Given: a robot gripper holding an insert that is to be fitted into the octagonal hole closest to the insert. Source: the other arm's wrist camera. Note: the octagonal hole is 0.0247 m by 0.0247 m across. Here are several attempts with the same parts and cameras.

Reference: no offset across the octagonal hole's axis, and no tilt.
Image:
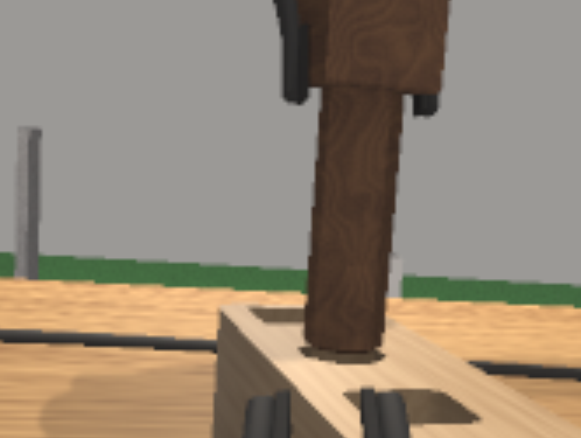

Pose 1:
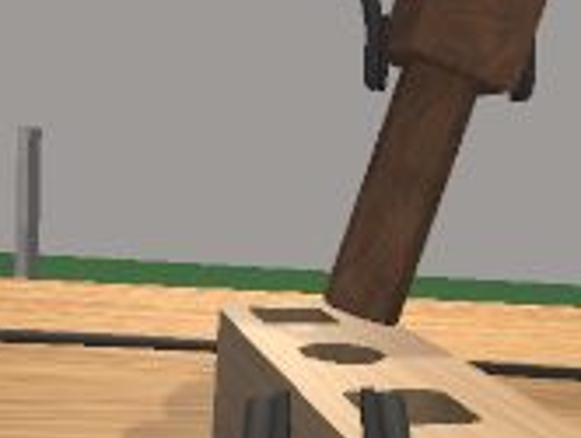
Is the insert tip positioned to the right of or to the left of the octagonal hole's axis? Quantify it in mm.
right, 4 mm

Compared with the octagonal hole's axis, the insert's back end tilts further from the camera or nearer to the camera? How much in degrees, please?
further, 6°

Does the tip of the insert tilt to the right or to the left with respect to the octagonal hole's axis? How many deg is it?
left, 14°
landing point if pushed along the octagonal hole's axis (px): (355, 351)
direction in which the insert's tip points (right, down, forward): [-0.33, 0.94, 0.07]

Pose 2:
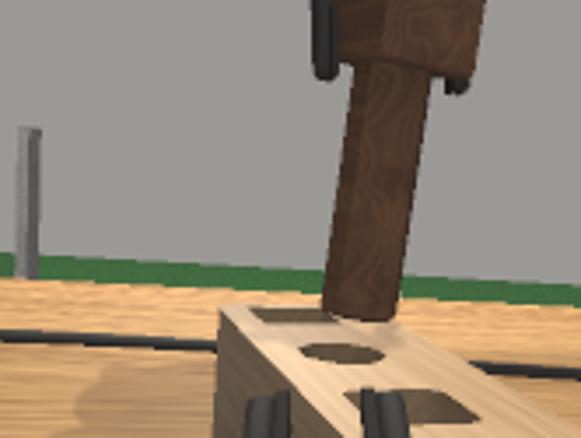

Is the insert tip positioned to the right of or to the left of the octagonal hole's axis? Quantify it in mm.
right, 4 mm

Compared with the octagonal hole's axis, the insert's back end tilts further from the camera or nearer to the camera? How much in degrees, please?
further, 2°

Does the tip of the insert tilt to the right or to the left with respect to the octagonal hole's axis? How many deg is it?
left, 4°
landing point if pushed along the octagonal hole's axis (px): (355, 347)
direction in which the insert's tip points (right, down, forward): [-0.15, 0.98, 0.13]
